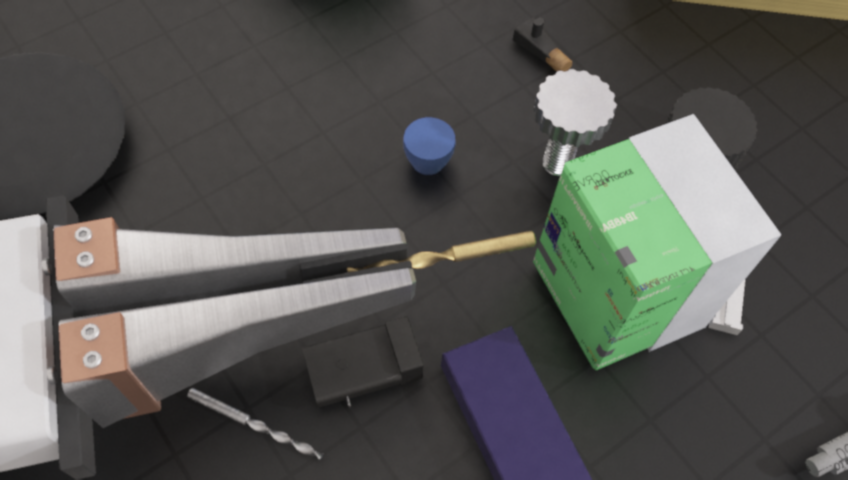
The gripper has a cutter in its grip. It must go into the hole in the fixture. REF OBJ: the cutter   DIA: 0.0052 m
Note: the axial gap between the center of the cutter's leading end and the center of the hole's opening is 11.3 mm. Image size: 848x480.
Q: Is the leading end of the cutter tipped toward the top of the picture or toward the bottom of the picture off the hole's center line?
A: Down

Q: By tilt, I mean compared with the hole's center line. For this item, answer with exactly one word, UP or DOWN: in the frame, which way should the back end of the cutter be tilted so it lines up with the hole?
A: DOWN

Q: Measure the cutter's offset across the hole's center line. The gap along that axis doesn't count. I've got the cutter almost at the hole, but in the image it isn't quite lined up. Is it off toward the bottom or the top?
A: bottom

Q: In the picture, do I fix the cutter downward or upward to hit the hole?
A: Fix it upward in the picture.

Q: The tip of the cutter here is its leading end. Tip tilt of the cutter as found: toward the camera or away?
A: As found, the tip is tilted 4° toward the camera.

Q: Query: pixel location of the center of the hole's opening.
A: (564, 223)

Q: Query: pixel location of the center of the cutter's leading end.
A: (533, 238)

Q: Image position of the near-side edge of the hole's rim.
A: (567, 221)

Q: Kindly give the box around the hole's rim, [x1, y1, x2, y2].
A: [560, 215, 568, 230]

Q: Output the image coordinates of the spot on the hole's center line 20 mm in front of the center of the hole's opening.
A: (509, 244)

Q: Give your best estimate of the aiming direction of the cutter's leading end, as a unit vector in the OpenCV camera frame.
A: [0.97, -0.19, 0.14]

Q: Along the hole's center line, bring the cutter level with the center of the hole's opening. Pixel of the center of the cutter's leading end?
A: (564, 226)
